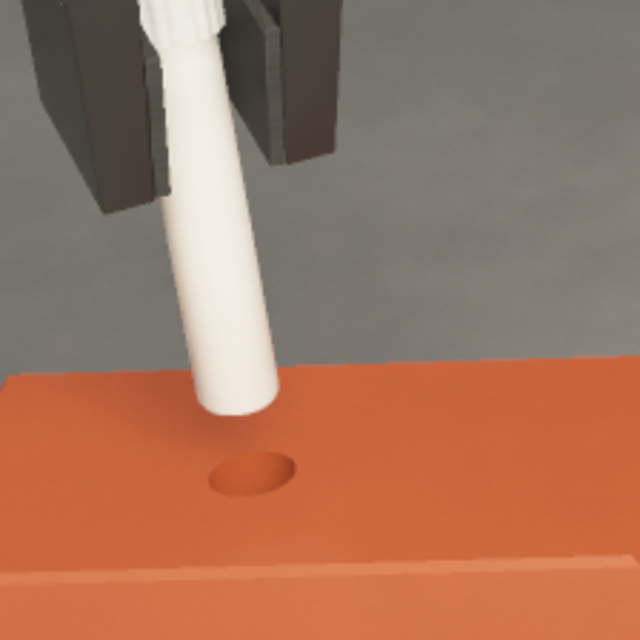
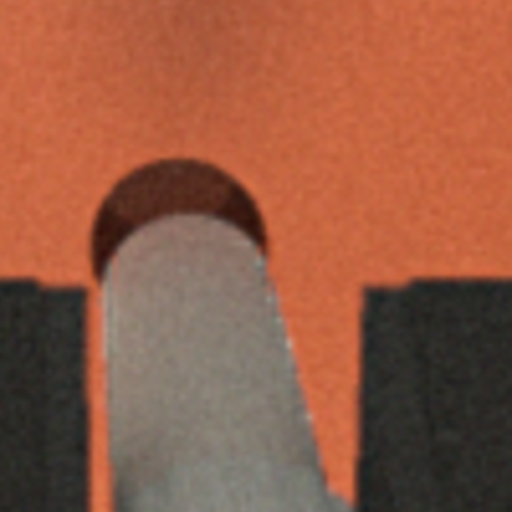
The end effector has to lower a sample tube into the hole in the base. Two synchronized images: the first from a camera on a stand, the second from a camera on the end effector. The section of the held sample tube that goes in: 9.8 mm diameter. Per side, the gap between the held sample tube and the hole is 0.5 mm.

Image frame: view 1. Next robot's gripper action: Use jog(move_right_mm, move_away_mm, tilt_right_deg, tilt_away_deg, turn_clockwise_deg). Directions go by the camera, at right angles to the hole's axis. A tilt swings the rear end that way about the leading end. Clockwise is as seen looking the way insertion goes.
jog(-0.2, 0.2, 0, 0, 0)
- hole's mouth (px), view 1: (252, 474)
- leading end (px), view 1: (239, 397)
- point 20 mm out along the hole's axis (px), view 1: (226, 331)
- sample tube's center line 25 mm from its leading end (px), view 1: (205, 214)
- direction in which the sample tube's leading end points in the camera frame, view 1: [0.05, 0.86, 0.51]
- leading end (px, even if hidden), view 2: (187, 298)
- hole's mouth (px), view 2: (178, 247)
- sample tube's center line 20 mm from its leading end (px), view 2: (203, 399)
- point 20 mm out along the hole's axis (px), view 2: (192, 335)
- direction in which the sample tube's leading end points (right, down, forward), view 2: [0.00, 0.01, 1.00]
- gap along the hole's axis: 11.0 mm
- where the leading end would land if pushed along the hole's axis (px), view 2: (180, 252)
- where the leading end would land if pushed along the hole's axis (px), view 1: (253, 474)
